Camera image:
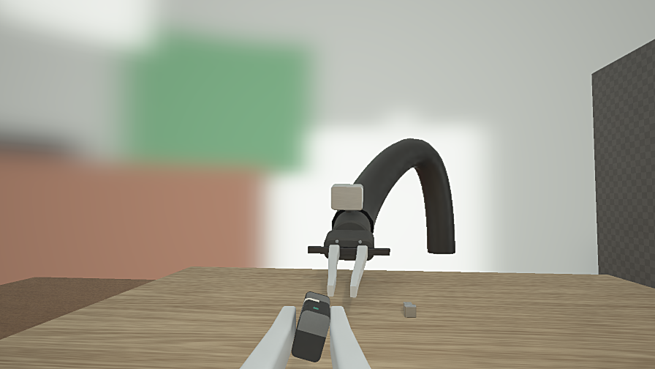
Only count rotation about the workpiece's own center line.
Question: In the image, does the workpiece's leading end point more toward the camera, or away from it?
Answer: away
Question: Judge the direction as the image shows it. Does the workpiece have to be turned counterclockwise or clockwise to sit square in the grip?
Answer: counterclockwise
